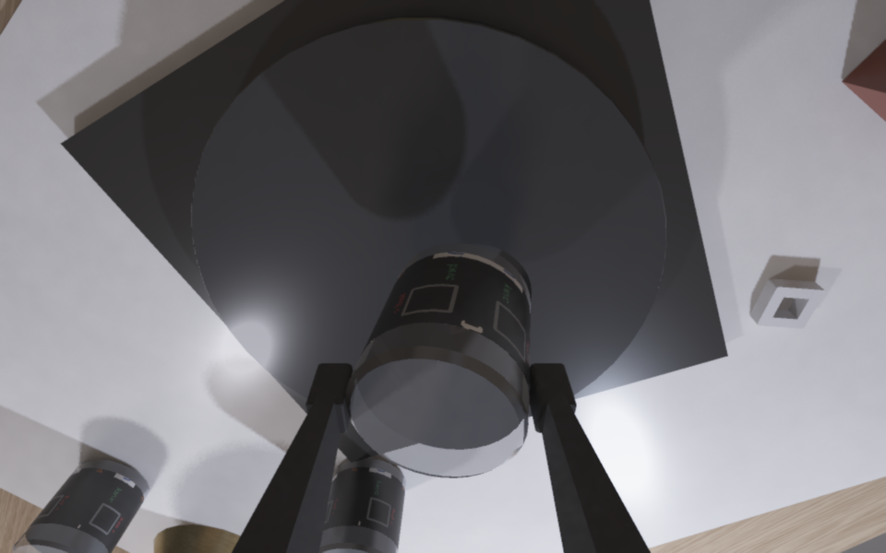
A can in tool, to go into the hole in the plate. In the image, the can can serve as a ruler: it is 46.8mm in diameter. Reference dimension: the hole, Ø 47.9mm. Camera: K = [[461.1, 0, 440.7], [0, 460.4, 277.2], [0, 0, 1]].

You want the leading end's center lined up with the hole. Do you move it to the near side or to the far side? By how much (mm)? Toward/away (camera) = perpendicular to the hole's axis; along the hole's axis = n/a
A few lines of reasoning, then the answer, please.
Leading end at [462, 300], hole at [471, 295]
Gap along the axis ≈ 22.5 mm
Pushed straight in, it lands at [462, 266]
Its miss has a component of 29.1 px to the near side
Scale that way ≈ 2.11 px/mm
Offset = 29.1 / 2.11 = 13.8 mm
Final answer: Far side, 13.8 mm
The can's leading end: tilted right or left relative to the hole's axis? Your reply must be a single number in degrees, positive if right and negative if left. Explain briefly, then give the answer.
Leading end at [462, 300]
50 mm back along its center line: [436, 410]
If it were straight, that would be at [459, 412]
The difference has a component of 23.7 px left
At about 3.89 px/mm, that's 23.7 / 3.89 = 6.1 mm
Its rear end leans asin(6.1 / 50) = 7° that way, so its leading end points right
Final answer: 7
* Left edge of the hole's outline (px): [413, 295]
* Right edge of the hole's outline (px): [531, 296]
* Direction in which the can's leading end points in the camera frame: [0.17, -0.53, 0.83]
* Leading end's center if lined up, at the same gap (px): [472, 331]
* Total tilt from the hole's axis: 7 deg
